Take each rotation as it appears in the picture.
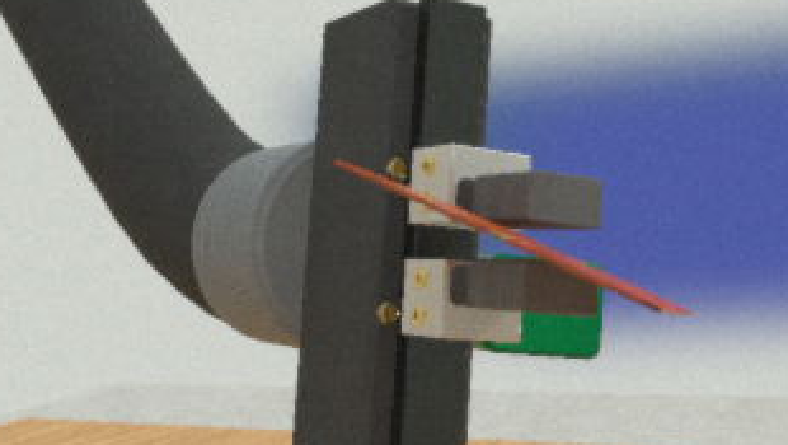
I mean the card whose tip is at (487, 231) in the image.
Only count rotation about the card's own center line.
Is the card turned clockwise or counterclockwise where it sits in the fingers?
clockwise
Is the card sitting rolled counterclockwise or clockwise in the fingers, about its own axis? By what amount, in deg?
clockwise, 21°
